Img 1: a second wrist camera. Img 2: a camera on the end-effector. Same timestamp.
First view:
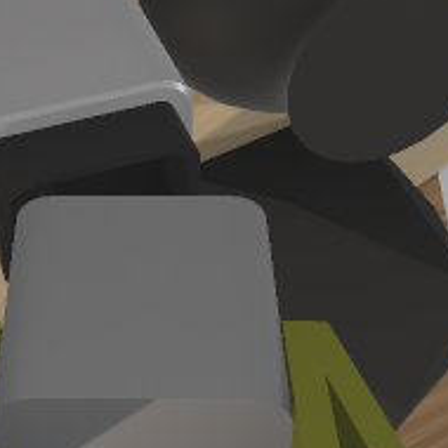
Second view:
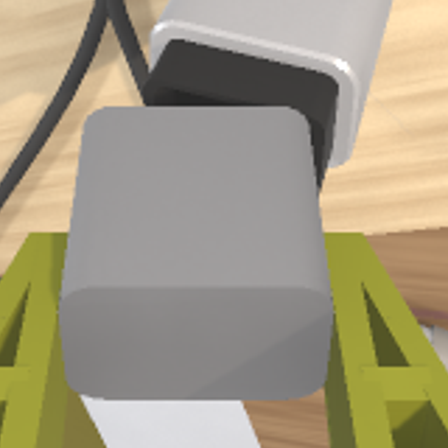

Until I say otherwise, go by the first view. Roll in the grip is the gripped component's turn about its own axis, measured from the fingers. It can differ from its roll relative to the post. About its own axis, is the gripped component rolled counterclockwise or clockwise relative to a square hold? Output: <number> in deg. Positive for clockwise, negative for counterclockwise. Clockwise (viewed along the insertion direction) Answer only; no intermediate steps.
0

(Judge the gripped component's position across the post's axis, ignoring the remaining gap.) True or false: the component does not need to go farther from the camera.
True

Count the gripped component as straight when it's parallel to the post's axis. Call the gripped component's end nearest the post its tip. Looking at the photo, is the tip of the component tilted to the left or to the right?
To the right.

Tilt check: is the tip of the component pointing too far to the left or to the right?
right

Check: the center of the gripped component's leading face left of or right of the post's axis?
Right

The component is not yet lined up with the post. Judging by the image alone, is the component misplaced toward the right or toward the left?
Toward the right
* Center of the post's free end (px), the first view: x=102, y=215
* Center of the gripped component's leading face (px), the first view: x=141, y=255
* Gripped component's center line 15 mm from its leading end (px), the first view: x=141, y=374
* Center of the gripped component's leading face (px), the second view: x=195, y=160
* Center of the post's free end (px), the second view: x=230, y=141
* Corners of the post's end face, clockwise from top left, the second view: x=142, y=75, x=326, y=121, x=318, y=207, x=146, y=160
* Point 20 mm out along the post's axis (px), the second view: x=176, y=272
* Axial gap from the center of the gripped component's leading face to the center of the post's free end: 5.6 mm
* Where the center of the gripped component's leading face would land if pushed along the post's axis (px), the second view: x=210, y=127
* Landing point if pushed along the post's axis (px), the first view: x=125, y=219

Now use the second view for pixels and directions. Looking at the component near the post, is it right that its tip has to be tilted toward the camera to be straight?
Yes

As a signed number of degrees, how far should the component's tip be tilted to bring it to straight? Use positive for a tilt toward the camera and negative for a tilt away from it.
+6°

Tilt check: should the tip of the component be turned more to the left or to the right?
right
